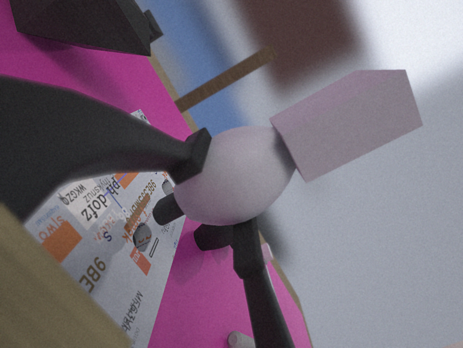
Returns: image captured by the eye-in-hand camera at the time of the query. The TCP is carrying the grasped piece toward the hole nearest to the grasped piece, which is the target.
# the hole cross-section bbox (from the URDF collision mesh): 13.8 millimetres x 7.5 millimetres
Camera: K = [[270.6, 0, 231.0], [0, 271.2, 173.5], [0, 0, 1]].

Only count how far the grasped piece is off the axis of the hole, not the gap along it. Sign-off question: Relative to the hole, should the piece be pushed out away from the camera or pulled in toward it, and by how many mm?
In toward the camera, 1 mm

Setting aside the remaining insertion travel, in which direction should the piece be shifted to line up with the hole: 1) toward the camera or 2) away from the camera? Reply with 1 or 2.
1

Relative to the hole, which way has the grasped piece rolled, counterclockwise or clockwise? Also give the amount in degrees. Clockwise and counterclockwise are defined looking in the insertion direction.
Clockwise, 1°

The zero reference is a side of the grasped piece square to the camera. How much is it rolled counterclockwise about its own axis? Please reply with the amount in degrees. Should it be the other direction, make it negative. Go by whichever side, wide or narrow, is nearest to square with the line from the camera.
18

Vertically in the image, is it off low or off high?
High

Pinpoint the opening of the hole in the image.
(142, 236)

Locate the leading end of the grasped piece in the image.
(160, 212)

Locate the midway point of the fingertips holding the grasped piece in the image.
(222, 175)

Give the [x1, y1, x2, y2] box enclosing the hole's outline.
[133, 222, 151, 251]

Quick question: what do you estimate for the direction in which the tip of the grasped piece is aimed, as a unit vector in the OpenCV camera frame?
[-0.87, 0.46, 0.17]

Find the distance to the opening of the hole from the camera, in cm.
10.7 cm

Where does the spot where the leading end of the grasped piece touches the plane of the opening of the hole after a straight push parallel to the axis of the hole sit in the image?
(138, 224)
